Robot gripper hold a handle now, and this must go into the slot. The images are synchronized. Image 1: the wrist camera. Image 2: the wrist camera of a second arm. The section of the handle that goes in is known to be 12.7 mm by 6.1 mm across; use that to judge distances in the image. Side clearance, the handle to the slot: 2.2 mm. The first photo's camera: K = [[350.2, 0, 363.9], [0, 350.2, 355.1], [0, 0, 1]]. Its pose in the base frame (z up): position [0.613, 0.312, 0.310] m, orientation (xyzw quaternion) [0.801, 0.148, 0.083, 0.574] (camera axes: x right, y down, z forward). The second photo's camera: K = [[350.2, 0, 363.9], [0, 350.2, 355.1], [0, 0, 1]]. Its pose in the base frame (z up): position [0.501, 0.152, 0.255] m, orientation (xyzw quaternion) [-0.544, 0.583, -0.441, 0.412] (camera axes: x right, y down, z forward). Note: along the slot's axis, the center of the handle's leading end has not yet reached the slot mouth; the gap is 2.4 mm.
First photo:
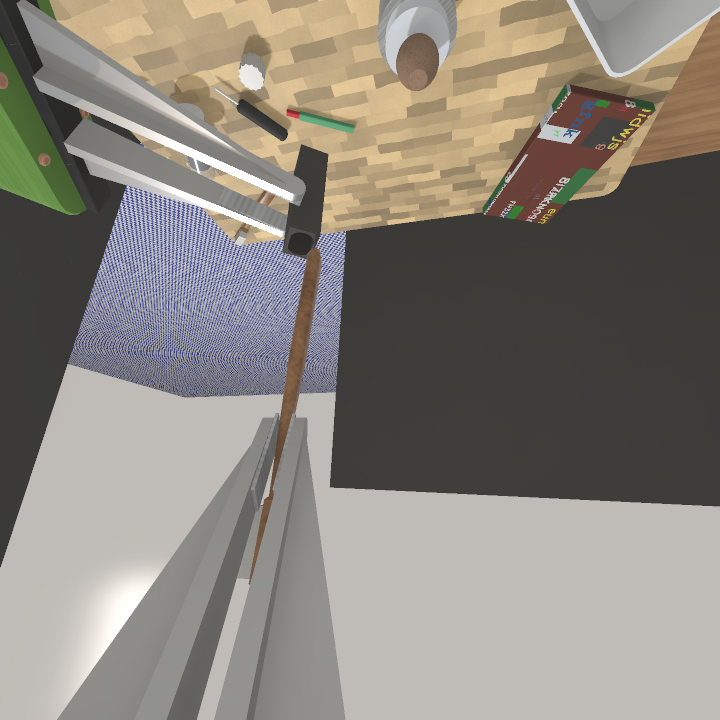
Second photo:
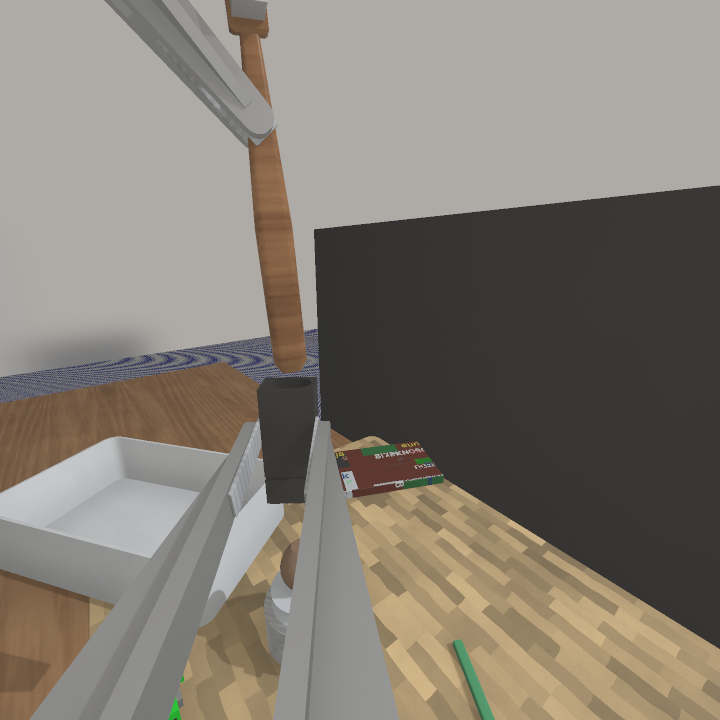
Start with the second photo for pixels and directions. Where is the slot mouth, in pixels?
[288, 383]
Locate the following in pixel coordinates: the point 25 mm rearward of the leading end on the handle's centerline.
[284, 308]
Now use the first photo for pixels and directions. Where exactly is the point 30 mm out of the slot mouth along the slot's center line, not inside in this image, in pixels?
[293, 302]
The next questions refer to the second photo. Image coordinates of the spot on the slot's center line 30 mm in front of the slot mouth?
[283, 303]
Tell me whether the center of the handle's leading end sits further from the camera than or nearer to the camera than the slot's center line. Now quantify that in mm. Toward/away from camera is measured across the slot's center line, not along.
7.4 mm further
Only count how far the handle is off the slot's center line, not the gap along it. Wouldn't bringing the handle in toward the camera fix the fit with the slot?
Yes
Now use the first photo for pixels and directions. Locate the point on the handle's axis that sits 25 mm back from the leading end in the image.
[308, 298]
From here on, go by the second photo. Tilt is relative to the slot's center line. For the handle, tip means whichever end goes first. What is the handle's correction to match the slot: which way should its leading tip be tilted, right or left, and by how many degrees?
Left, 3 degrees
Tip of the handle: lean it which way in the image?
Left
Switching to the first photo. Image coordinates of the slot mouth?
[300, 244]
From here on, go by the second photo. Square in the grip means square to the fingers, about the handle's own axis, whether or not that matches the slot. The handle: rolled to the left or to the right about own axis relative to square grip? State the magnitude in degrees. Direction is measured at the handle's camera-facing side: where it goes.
2 degrees left
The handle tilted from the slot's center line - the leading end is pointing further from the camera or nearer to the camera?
further
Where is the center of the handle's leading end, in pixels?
[291, 370]
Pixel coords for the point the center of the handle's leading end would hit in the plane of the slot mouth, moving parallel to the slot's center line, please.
[292, 376]
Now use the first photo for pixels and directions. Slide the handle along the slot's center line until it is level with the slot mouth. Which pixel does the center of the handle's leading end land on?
[316, 248]
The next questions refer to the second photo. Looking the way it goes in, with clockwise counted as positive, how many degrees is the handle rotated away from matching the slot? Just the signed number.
-18
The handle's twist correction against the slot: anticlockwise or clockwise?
The twist correction is clockwise.
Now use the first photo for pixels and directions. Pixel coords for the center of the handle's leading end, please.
[315, 253]
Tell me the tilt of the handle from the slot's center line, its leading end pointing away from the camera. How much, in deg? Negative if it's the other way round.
3
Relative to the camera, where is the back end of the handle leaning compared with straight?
Toward the camera
